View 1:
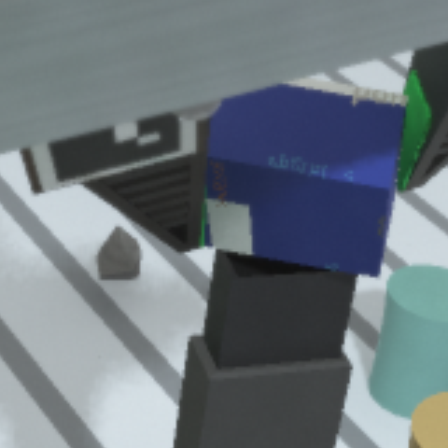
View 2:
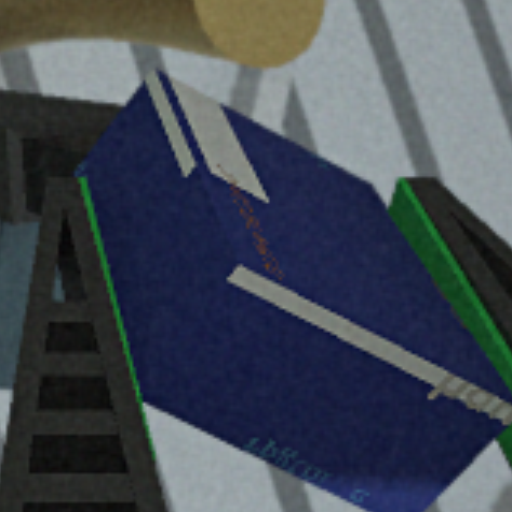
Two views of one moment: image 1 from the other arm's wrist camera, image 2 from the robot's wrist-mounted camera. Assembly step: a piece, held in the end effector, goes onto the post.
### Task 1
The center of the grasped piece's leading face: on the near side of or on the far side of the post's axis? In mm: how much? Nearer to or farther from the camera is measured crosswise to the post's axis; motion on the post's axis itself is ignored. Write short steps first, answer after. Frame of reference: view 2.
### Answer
View 2: leading end at (221, 176), post at (175, 185)
View 1: leading end at (300, 220), post at (287, 260)
Let g be the gap along the axis, d the offset away from view 2's camera, and s the offset downward in view 2
s ≈ -1.7 mm
In view 2 it looks 3.8 mm out along the axis: 0.55 g + 0.84 d + 0.01 s = 3.8
In view 1 it looks 5.7 mm out along the axis: 0.85 g + 0.08 d - 0.52 s = 5.7
Solving: g = 5.6 mm, d = 0.9 mm
Final answer: 0.9 mm to the far side

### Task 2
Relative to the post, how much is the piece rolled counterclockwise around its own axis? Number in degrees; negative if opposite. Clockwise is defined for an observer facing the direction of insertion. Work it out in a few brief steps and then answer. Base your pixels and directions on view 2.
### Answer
Across its leading end, its midline runs from (180, 226) to (263, 124)
Matched to the post, that would run from (213, 235) to (229, 115)
So it's rolled about 29° clockwise
Final answer: -29

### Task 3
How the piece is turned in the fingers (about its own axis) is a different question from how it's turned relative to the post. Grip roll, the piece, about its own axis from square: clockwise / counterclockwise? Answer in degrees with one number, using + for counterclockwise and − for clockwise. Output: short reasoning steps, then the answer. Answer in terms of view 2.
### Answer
Across its leading end, its midline runs from (180, 226) to (263, 124)
Square in the fingers, that would run from (214, 235) to (228, 115)
So it's rolled about 30° clockwise
Final answer: -30

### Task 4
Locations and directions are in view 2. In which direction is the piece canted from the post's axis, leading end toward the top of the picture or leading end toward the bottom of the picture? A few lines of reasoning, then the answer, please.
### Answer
Leading end at (221, 176)
20 mm back along its center line: (297, 342)
If it were straight, that would be at (382, 210)
The difference has a component of 150.5 px toward the bottom of the picture
At about 14.07 px/mm, that's 150.5 / 14.07 = 10.7 mm
Its rear end leans asin(10.7 / 20) = 32° that way, so its leading end points toward the top of the picture
Final answer: up

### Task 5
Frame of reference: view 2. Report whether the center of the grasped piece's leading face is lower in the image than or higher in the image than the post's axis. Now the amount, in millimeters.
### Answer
1.7 mm higher

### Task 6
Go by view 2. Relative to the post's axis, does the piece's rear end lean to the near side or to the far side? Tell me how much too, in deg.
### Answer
11 degrees to the near side

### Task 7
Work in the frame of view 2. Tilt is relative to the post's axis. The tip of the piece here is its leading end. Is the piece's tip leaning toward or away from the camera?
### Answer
It's leaning away from the camera.

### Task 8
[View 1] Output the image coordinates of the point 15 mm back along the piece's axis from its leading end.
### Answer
(300, 166)

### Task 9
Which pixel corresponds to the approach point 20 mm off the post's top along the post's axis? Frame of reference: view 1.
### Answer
(311, 130)

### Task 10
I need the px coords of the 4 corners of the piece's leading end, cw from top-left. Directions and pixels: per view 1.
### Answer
(224, 162), (395, 193), (379, 279), (202, 247)

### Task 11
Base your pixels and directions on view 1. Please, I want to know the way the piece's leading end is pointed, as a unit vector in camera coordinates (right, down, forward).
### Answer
[-0.06, 0.45, 0.89]

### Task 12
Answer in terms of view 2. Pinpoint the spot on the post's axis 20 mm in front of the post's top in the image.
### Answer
(318, 219)

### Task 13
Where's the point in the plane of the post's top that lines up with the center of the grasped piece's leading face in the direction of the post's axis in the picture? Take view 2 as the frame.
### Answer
(186, 169)

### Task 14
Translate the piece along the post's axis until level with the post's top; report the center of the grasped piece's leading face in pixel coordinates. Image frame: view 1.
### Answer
(294, 254)

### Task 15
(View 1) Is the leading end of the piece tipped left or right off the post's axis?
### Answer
right

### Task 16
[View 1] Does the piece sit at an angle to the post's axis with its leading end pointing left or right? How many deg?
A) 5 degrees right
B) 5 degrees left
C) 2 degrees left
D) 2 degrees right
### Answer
A
